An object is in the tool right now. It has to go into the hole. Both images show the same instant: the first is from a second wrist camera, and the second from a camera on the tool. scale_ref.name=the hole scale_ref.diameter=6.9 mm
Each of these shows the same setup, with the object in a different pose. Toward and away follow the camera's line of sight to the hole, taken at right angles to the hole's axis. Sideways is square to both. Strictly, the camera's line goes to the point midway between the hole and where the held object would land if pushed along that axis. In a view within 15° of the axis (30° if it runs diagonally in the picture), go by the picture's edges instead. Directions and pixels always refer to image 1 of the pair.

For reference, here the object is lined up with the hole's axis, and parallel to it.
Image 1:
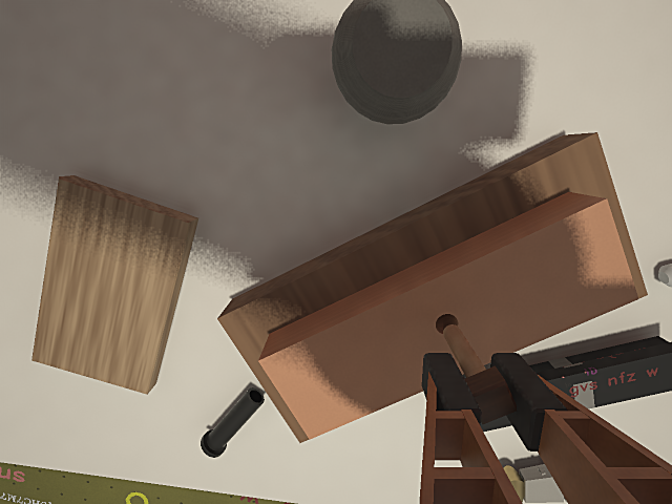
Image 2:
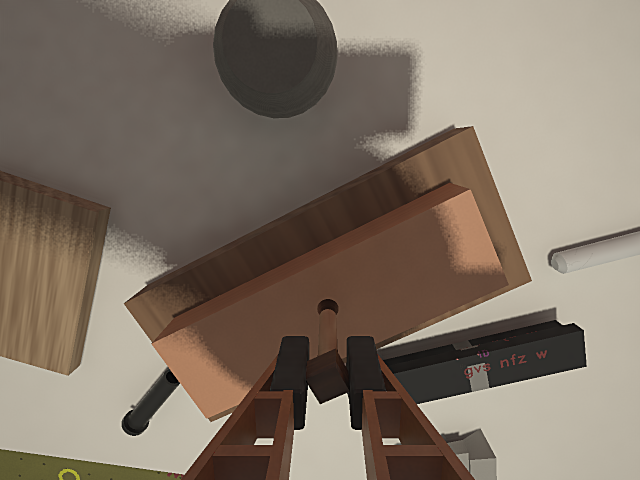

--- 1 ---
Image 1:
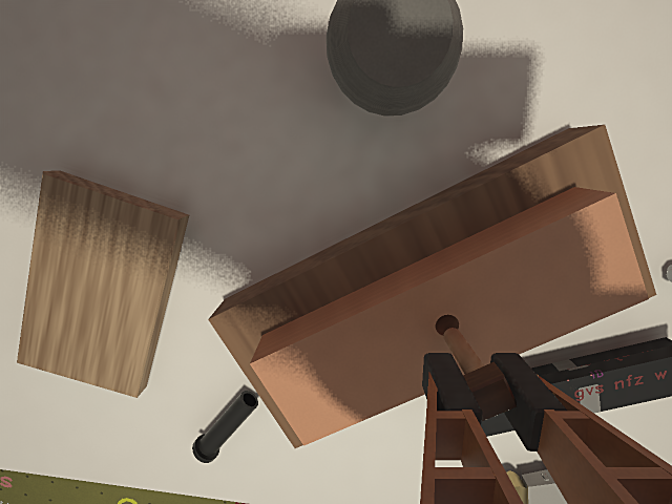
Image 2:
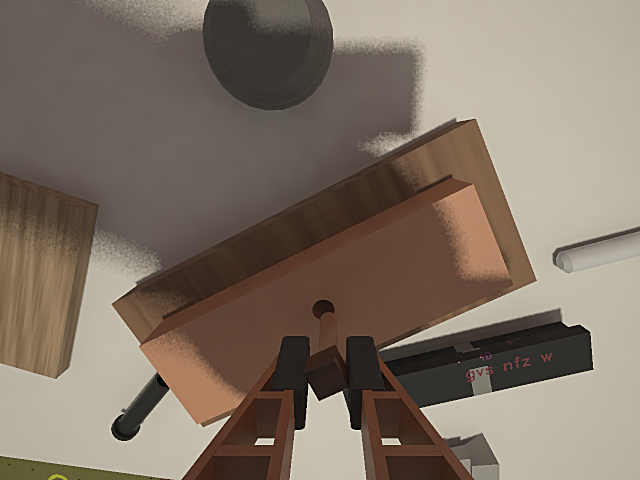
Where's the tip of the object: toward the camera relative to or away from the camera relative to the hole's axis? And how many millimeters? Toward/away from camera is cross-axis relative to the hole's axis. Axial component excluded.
Away, 3.5 mm
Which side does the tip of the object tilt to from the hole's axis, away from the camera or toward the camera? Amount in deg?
Away, 4°
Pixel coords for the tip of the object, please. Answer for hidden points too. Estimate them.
(452, 335)
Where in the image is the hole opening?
(447, 325)

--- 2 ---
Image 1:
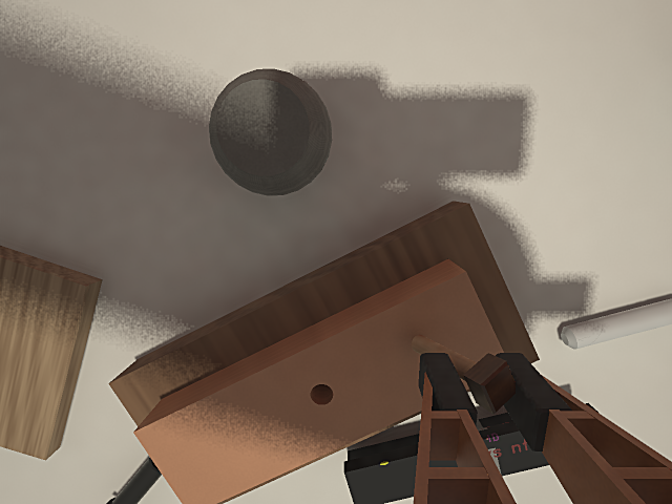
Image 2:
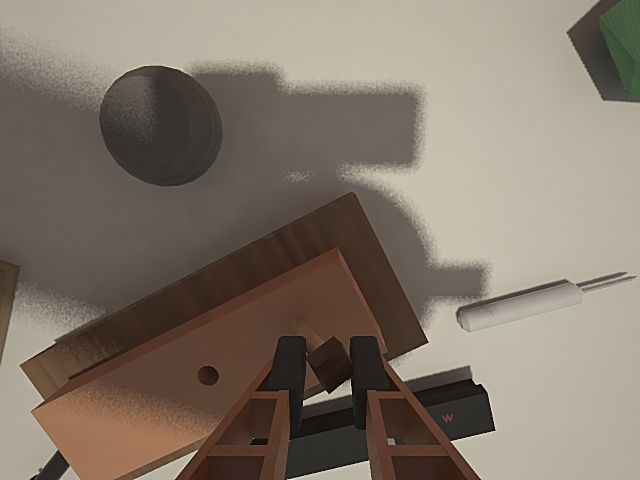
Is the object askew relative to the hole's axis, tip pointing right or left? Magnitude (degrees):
Left, 24°
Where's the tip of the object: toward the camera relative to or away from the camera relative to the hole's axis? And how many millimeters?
Toward, 13.2 mm
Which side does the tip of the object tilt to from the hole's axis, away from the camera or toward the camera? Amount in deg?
Away, 3°
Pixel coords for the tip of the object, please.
(418, 343)
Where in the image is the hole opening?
(321, 394)

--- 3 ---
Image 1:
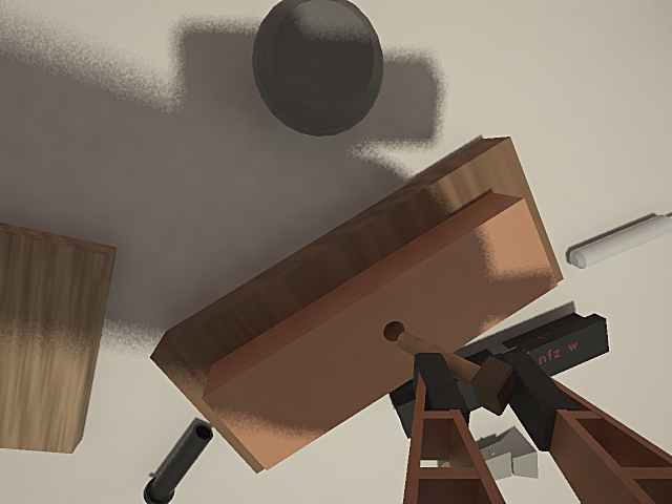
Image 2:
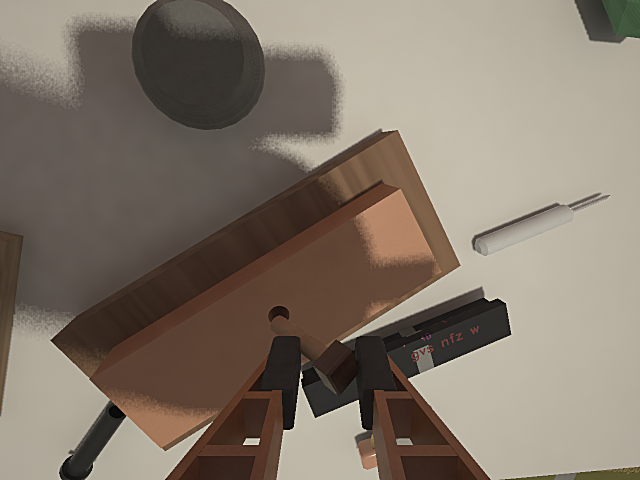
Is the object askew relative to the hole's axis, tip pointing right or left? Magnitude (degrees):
Left, 24°
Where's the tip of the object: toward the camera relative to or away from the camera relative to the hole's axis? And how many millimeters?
Toward, 2.2 mm
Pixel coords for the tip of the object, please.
(402, 340)
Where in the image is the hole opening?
(394, 331)

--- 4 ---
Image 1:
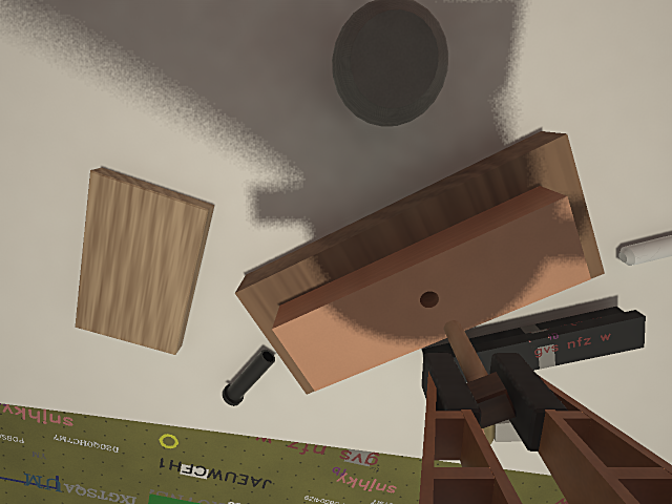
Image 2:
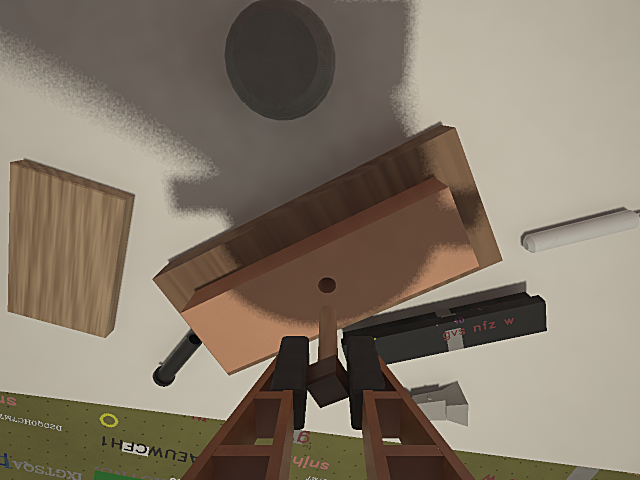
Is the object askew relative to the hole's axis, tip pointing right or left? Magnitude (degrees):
0°
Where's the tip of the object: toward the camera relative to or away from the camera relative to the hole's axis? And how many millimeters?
Toward, 4.9 mm
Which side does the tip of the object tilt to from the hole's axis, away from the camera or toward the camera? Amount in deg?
0°
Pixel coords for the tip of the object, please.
(452, 327)
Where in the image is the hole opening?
(429, 299)
